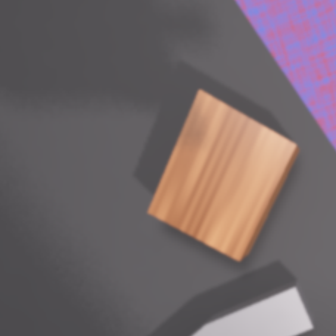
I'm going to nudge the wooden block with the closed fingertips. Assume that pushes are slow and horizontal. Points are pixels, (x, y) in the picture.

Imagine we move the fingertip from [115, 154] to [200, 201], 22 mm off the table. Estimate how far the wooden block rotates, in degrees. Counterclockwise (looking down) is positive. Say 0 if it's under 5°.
31
